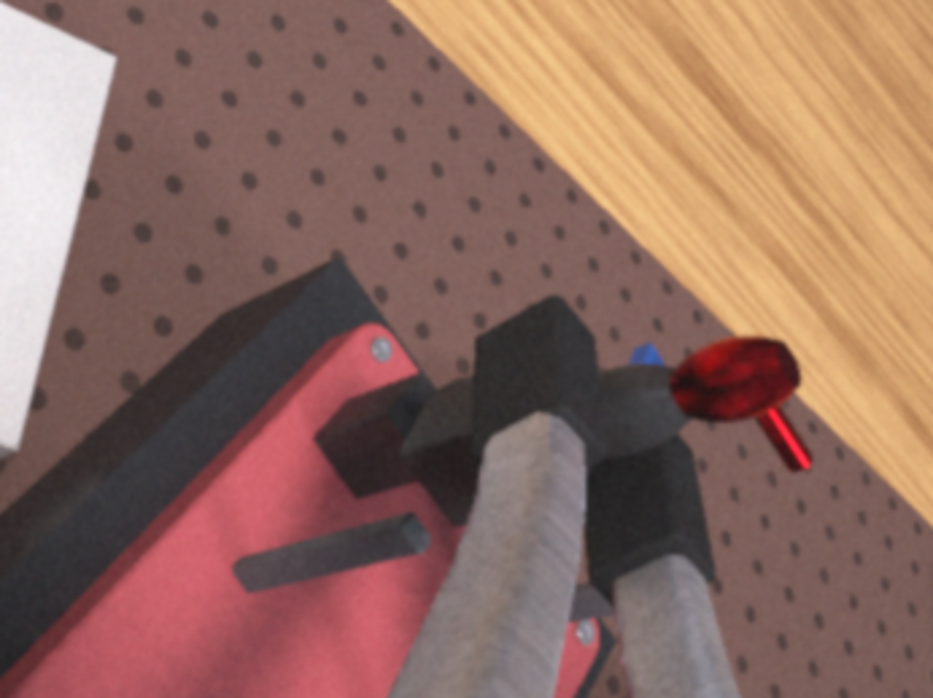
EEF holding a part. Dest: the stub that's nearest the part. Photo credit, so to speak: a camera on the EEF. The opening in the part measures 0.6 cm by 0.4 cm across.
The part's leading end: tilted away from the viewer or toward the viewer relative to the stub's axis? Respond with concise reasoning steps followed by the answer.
Leading end at (440, 462)
50 mm back along its center line: (767, 370)
If it were straight, that would be at (733, 375)
The difference has a component of 39.3 px away from the viewer
At about 4.91 px/mm, that's 39.3 / 4.91 = 8.0 mm
Its tail end leans asin(8.0 / 50) = 9° that way, so its leading end points toward the viewer
Answer: toward

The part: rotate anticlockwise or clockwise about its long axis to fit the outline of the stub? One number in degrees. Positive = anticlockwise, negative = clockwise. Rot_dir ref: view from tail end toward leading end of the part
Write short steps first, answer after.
Across its leading end, its midline runs from (412, 424) to (468, 499)
Matched to the stub, that would run from (414, 421) to (466, 503)
So it's rolled about 6° anticlockwise
Answer: -6

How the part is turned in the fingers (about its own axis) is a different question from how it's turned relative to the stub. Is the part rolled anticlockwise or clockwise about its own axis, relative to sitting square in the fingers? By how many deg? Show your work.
Across its leading end, its midline runs from (412, 424) to (468, 499)
Square in the fingers, that would run from (410, 430) to (470, 493)
So it's rolled about 9° clockwise
Answer: clockwise, 9 degrees

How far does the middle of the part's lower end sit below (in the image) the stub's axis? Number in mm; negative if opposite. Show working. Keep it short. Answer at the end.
Leading end at (440, 462), stub at (418, 531)
Gap along the axis ≈ 5.4 mm
Pushed straight on, it lands at (415, 470)
Its miss has a component of 60.4 px toward the top of the picture
Scale that way ≈ 7.55 px/mm
Offset = 60.4 / 7.55 = 8.0 mm
Answer: -8.0

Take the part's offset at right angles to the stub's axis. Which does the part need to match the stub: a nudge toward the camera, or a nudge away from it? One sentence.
It needs a nudge toward the camera.

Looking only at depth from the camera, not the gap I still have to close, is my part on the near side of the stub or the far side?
It's on the far side.

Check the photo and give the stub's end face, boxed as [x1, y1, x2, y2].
[408, 517, 429, 546]

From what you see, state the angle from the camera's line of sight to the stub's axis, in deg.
41 degrees

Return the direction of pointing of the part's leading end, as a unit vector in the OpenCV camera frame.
[-0.76, 0.37, 0.53]

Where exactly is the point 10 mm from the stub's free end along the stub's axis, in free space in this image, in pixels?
(467, 519)
